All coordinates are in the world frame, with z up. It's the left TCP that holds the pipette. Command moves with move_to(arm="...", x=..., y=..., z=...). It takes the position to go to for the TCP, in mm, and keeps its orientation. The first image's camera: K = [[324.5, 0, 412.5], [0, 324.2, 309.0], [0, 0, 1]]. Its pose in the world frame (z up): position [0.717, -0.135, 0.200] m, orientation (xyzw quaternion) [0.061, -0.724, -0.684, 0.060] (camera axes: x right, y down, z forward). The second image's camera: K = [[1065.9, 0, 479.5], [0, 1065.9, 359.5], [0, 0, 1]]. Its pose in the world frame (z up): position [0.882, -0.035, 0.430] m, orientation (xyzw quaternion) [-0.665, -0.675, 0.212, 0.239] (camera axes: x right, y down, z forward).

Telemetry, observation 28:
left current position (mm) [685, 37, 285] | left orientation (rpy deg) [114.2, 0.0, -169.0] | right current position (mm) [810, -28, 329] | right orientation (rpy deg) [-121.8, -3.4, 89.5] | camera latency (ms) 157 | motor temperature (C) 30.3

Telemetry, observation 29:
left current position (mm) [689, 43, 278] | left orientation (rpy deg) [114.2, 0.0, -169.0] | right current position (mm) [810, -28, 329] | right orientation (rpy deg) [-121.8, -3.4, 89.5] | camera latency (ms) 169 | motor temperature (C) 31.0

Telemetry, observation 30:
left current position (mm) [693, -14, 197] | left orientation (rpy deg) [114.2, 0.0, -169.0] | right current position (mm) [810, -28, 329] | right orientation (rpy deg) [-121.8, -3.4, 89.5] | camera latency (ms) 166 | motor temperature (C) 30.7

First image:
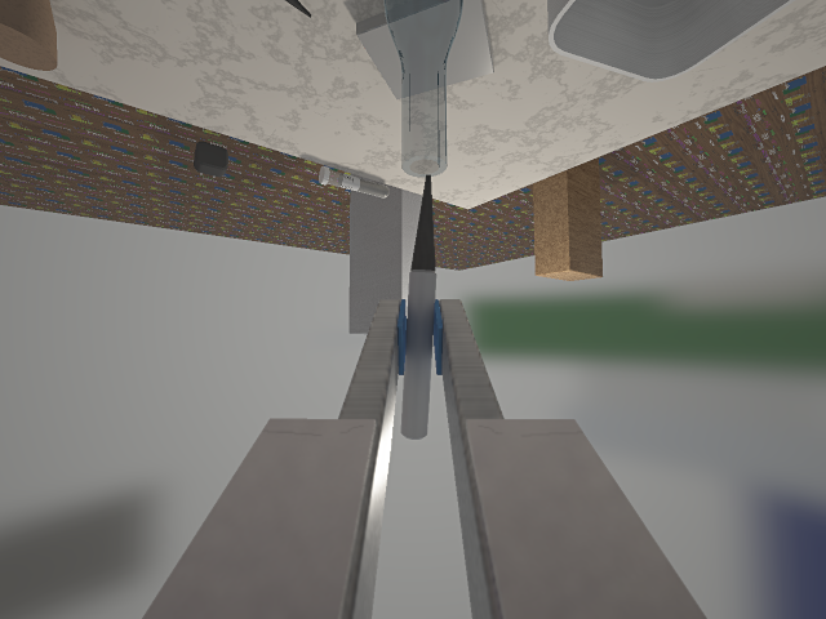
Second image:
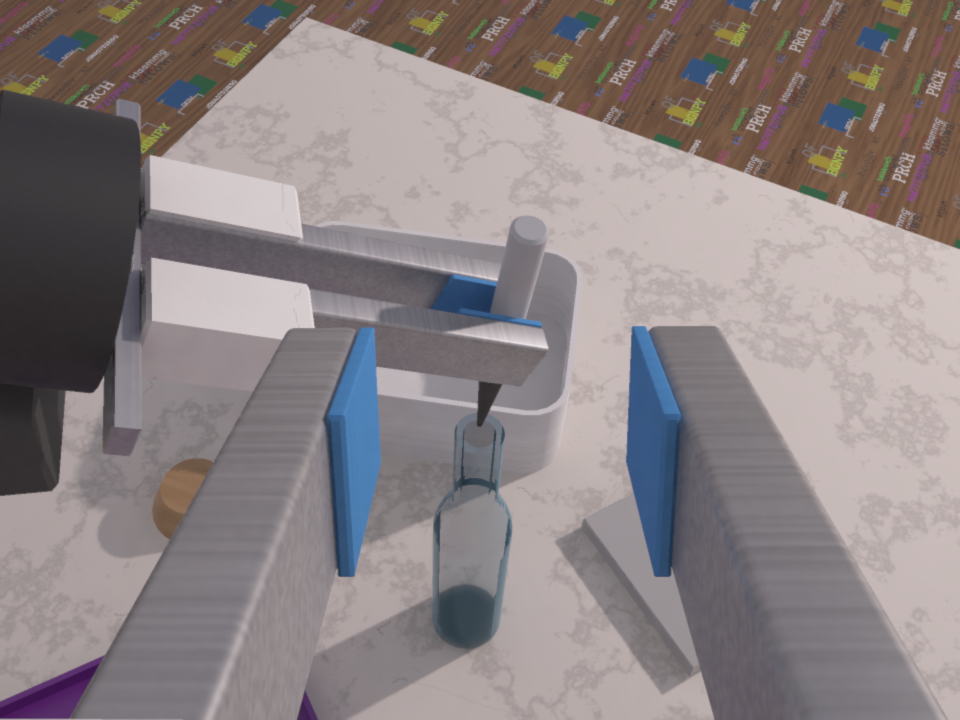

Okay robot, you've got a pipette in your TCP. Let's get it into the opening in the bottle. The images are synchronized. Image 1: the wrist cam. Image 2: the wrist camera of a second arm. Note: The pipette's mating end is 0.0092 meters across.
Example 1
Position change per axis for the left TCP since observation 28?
[8, -51, -88]
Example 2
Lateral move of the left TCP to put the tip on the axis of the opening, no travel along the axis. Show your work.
Now at [693, -14, 197]
Move by [1, 0, 0]
x: 693 + 1 = 694
y: -14 + 0 = -14
z: 197 + 0 = 197
Final answer: move_to(arm="left", x=694, y=-14, z=197)
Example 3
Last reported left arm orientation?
[114.2, 0.0, -169.0]
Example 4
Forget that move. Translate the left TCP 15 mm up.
move_to(arm="left", x=693, y=-14, z=212)
